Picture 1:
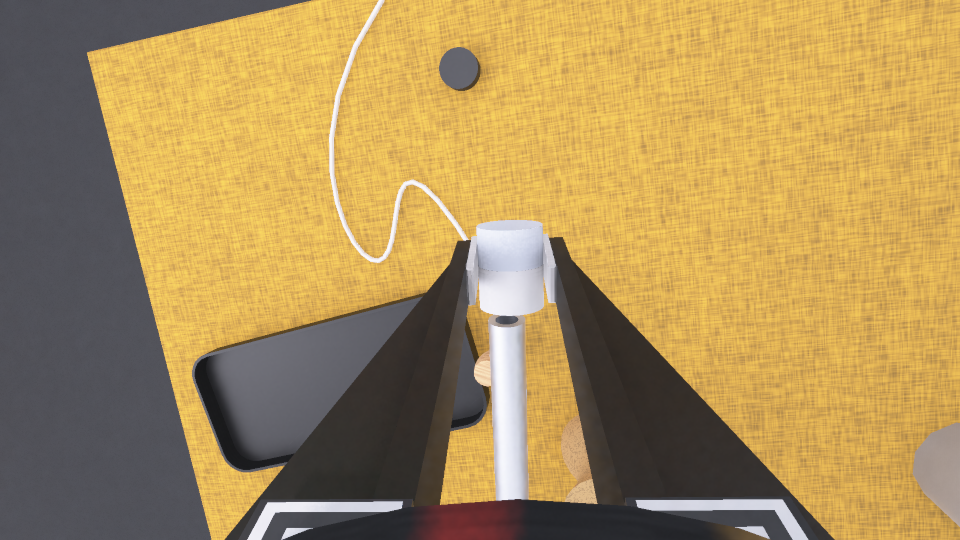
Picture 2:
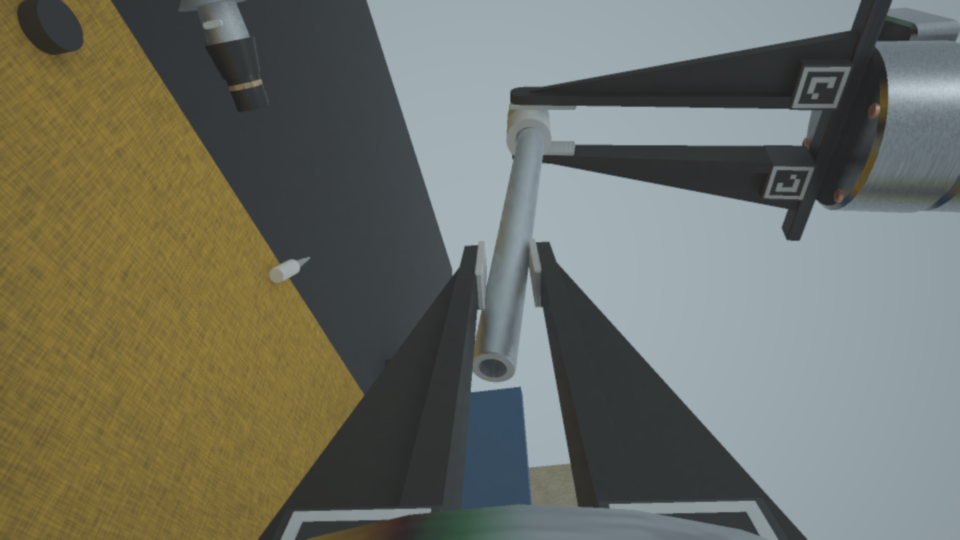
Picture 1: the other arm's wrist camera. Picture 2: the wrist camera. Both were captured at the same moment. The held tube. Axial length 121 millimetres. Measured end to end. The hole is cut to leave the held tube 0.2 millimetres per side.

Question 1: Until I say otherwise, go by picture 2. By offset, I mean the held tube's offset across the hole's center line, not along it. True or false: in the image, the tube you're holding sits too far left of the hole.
False
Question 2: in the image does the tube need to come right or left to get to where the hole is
left
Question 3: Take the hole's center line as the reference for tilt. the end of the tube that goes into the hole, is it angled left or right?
right
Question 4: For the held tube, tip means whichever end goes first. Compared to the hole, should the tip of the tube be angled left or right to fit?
Left.
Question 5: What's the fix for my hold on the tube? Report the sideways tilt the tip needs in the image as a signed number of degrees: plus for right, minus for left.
-5°
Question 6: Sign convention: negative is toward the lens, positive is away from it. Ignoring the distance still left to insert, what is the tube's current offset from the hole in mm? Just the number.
-1.6
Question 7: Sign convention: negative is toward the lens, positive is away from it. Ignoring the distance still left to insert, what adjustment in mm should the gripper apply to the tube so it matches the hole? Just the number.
1.6
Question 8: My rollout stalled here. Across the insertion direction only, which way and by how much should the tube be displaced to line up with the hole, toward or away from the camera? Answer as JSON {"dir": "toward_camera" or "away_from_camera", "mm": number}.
{"dir": "away_from_camera", "mm": 1.6}
